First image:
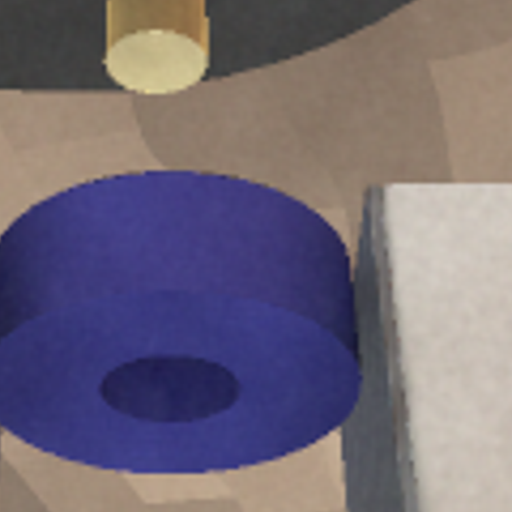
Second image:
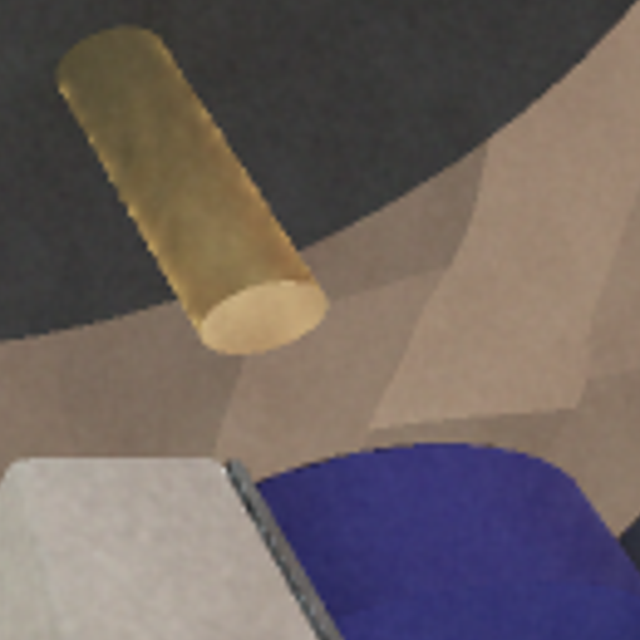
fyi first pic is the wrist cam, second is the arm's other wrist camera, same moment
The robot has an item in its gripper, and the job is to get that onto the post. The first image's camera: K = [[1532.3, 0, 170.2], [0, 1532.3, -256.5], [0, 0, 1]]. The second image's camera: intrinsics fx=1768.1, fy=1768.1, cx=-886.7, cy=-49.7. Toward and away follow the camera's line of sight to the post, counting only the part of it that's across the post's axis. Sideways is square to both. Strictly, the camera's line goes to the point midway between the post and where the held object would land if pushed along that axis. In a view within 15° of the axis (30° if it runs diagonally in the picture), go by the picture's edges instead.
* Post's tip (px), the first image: [156, 62]
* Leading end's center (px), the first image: [170, 270]
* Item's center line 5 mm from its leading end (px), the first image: [170, 354]
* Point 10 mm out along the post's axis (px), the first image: [154, 210]
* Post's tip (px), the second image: [263, 318]
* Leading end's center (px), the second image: [346, 557]
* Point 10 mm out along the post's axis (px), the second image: [366, 489]
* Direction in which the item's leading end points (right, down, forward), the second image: [0.00, -0.66, 0.76]
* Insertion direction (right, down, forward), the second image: [0.00, -0.66, 0.76]
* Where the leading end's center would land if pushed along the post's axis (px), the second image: [240, 374]
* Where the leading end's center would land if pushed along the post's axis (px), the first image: [170, 111]
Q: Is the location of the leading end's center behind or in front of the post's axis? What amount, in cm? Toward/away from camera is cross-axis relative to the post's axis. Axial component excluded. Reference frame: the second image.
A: Behind, 0.4 cm
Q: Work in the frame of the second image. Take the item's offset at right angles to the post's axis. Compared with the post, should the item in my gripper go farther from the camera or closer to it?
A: It should go closer to the camera.
